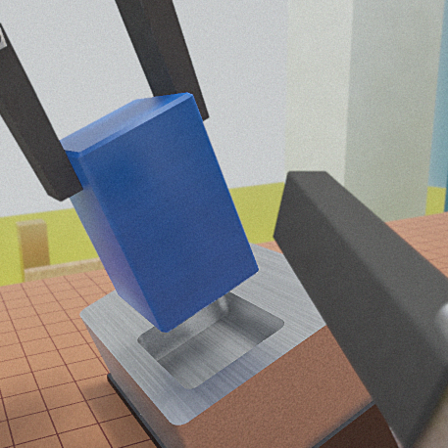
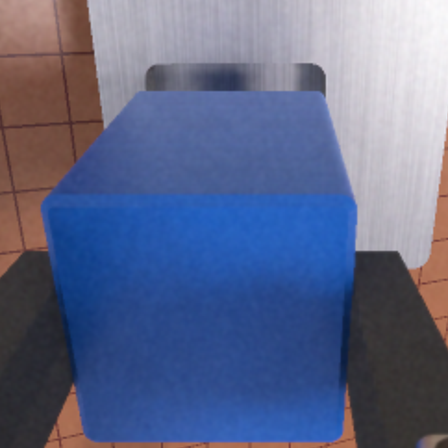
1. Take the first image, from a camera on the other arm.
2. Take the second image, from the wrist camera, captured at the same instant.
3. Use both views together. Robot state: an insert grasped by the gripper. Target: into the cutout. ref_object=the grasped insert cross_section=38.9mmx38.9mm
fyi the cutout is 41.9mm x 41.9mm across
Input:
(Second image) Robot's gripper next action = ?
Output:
It's lined up and straight, so slide it straight in.

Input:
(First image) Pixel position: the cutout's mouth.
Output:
x=205, y=331

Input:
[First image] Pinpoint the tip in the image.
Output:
x=184, y=285

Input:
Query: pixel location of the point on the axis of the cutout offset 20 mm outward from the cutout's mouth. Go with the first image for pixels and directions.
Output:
x=186, y=287

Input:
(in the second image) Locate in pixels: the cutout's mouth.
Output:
x=237, y=154

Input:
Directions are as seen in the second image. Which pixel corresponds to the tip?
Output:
x=232, y=183

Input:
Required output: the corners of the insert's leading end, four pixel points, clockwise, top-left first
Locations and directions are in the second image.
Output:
x=139, y=95, x=319, y=95, x=314, y=260, x=156, y=260

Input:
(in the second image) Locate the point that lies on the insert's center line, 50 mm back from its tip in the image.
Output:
x=214, y=290

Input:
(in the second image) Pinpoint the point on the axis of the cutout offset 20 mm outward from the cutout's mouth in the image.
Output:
x=234, y=181

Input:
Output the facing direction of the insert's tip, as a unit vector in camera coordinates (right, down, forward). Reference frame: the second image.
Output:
[0.00, -0.51, 0.86]

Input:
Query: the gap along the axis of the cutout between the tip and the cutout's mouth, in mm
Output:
21.4 mm

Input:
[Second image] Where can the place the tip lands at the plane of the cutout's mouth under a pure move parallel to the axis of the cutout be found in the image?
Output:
x=236, y=154

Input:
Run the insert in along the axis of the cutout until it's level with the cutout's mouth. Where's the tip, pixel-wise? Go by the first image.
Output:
x=204, y=332

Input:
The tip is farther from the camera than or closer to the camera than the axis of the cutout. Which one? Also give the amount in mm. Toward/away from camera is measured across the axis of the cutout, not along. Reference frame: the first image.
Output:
Closer, 0.1 mm
